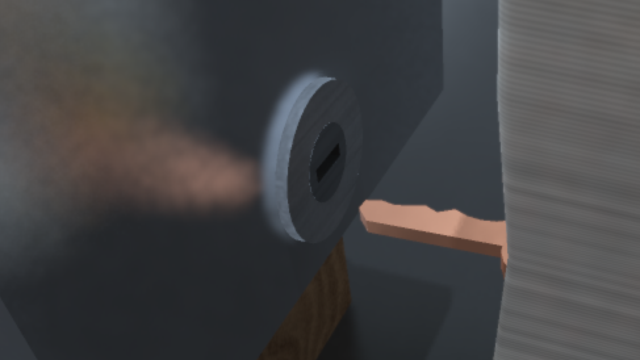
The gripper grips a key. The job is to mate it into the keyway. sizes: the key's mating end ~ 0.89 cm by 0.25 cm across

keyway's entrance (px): (328, 162)
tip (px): (363, 209)
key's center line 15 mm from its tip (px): (440, 223)
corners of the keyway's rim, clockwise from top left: (338, 142), (340, 155), (317, 184), (315, 170)
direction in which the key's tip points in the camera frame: [-0.93, -0.19, 0.32]
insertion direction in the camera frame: [-0.94, -0.21, 0.25]
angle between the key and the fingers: 82°
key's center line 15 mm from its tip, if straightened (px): (441, 226)
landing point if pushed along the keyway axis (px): (317, 200)

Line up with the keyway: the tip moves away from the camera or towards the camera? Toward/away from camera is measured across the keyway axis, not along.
away

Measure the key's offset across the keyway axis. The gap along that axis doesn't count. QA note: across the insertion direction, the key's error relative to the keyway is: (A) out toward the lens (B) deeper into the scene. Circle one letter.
A

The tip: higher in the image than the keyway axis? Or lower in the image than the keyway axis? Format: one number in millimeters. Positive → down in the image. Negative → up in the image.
+7

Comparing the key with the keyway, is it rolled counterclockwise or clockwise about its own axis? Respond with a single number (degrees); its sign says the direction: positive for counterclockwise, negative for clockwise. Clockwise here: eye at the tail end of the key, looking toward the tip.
-3

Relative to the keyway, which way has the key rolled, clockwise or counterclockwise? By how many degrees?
3° clockwise

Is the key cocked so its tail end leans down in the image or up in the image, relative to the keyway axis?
up

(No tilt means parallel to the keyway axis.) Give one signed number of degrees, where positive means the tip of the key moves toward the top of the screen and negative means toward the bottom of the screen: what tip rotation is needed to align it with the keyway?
2

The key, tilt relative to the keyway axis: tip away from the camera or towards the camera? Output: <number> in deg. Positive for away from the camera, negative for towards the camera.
+4
